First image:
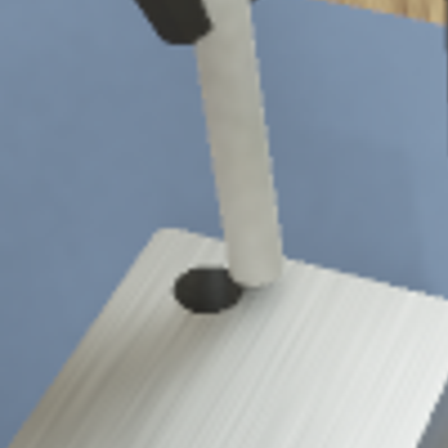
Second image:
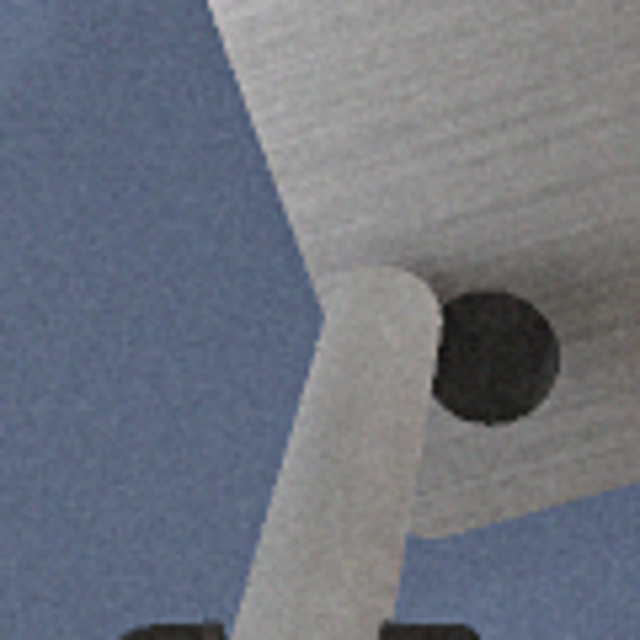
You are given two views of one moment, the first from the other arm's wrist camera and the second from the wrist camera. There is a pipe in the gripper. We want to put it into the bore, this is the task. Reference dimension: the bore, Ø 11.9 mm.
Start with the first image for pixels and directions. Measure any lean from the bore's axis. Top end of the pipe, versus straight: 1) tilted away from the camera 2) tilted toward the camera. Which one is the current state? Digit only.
1
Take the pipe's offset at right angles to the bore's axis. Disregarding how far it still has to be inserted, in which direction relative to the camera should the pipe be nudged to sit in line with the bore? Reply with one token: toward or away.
toward
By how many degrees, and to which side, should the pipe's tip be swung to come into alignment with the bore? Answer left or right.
5 degrees, left
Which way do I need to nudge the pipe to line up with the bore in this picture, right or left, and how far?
Left, 8 mm
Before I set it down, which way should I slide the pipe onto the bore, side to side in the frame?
Left
